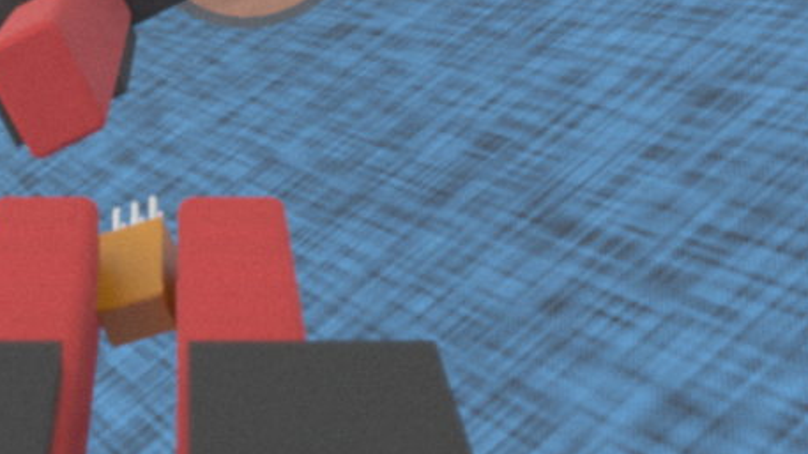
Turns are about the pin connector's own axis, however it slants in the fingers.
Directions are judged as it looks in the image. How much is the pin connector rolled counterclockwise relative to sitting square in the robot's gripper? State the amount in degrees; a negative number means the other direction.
20

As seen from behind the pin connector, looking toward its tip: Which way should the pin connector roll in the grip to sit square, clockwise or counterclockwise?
Clockwise

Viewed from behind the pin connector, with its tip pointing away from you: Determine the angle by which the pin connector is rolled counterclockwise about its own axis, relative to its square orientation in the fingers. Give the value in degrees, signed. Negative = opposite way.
20
